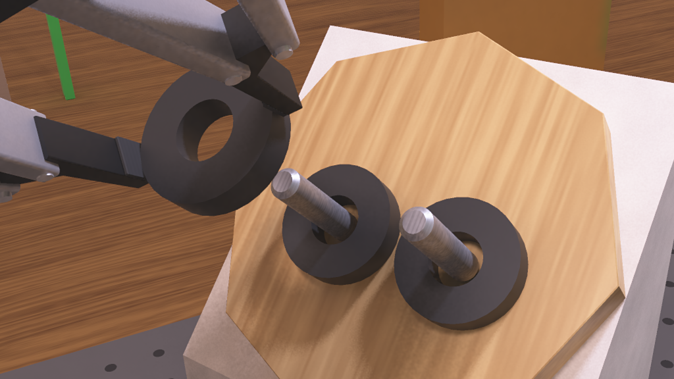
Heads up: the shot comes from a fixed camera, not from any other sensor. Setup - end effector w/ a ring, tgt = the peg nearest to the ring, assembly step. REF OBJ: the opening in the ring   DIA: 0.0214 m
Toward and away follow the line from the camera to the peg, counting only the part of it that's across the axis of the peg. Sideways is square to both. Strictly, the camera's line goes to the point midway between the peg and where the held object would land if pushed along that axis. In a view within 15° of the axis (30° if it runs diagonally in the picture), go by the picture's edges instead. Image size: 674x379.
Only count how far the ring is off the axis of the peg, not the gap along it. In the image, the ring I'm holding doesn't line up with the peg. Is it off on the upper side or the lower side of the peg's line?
lower
